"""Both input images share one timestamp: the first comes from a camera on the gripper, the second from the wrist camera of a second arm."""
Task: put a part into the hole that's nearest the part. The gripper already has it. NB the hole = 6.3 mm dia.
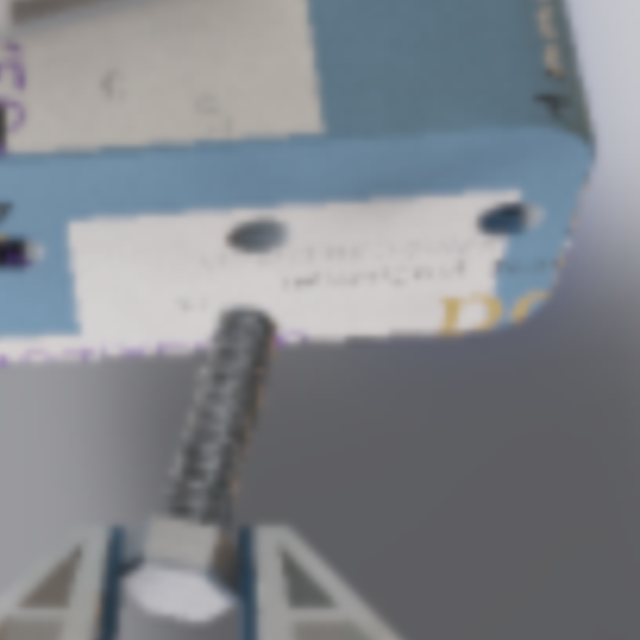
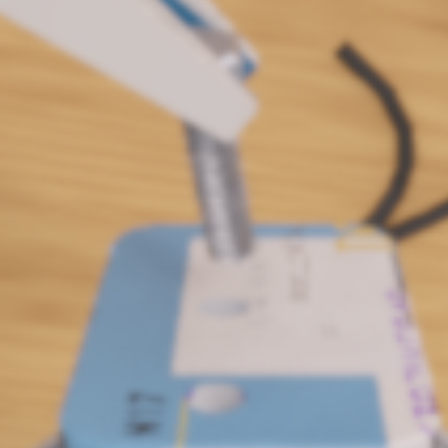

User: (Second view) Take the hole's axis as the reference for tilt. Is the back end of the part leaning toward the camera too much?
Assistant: Yes
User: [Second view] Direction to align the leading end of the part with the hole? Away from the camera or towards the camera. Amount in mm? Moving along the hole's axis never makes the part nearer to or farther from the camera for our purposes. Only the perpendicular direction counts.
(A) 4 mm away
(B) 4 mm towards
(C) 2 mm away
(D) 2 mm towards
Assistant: C
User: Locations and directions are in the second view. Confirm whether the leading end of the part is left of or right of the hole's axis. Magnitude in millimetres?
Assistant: right, 1 mm
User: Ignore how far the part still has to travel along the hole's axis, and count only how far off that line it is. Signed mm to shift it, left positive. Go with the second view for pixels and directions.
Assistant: 1 mm
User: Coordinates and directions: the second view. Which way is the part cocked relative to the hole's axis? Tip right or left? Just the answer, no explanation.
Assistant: right
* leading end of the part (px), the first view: (248, 323)
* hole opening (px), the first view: (260, 236)
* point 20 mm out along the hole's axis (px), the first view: (280, 436)
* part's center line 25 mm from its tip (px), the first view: (182, 565)
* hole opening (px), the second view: (223, 307)
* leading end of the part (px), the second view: (232, 250)
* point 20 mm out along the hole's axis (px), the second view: (221, 149)
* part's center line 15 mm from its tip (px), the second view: (212, 146)
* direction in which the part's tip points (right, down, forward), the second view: [0.13, 0.77, 0.63]
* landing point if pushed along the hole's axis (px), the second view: (232, 313)
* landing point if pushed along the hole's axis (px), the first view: (240, 244)
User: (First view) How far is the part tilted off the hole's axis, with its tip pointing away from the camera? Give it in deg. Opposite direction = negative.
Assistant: 9
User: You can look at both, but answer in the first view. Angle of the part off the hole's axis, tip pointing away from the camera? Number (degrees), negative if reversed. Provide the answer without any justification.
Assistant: 9
